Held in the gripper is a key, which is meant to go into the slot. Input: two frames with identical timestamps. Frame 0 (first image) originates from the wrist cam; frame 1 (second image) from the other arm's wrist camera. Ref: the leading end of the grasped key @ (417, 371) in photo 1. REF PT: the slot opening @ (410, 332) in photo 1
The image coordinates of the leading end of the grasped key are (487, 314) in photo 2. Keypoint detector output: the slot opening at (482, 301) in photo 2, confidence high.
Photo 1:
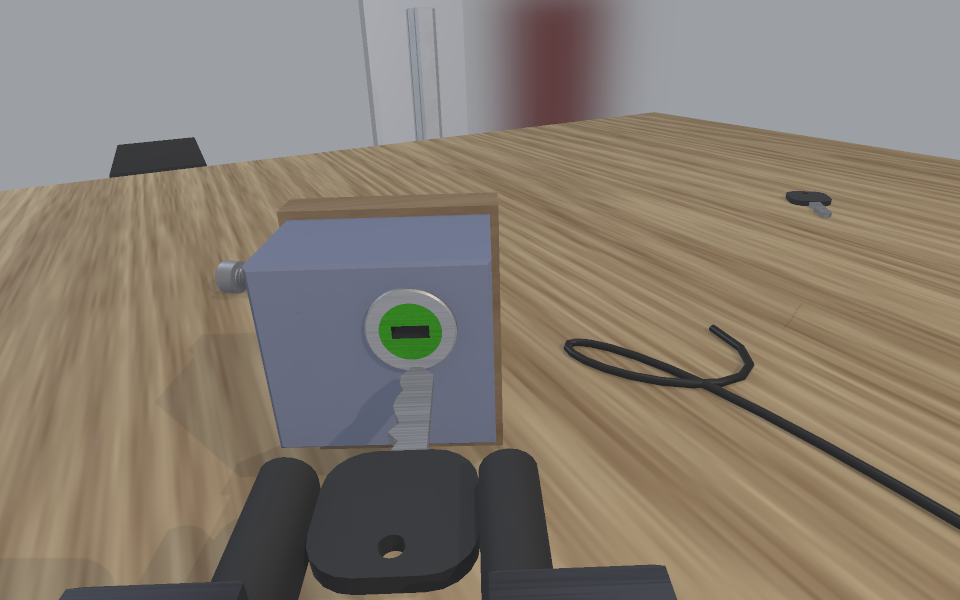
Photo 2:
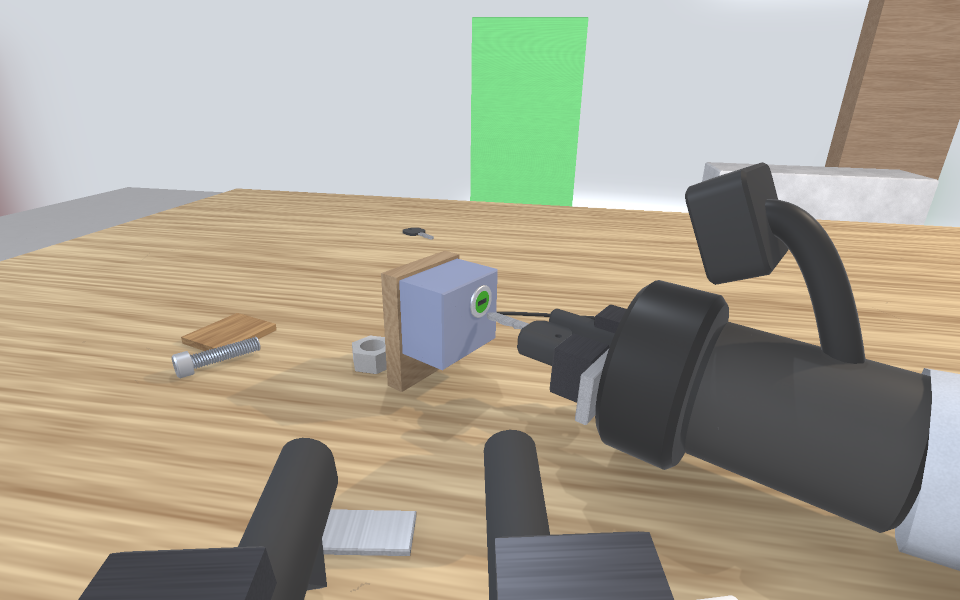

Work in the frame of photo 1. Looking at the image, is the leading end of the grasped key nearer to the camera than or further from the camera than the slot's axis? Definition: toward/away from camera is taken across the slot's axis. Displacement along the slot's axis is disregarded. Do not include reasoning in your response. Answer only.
Further

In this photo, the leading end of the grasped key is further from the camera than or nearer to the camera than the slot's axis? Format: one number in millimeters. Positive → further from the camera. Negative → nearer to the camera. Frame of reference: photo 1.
+7

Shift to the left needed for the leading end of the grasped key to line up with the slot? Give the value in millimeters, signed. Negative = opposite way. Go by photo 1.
+3

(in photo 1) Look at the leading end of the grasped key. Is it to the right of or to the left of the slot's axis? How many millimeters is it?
3 mm right

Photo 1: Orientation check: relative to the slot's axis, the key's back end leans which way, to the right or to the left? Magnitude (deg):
2° right

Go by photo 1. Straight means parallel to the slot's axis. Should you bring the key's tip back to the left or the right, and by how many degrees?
The right, 2°

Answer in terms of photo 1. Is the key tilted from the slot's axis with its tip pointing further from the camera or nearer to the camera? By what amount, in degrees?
1° nearer
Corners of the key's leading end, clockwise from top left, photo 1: (411, 367), (421, 366), (422, 376), (412, 376)
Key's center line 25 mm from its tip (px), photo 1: (406, 452)
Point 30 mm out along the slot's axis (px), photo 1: (390, 419)
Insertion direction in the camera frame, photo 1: [0.00, -0.43, 0.91]
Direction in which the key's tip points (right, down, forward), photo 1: [-0.02, -0.45, 0.89]
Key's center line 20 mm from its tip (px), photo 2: (516, 324)
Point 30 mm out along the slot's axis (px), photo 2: (526, 315)
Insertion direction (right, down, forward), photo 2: [-0.80, -0.25, 0.55]
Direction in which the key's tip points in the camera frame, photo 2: [-0.81, -0.26, 0.52]
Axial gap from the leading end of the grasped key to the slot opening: 3 mm
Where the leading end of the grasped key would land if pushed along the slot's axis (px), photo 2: (483, 313)
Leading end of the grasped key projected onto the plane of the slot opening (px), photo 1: (418, 363)
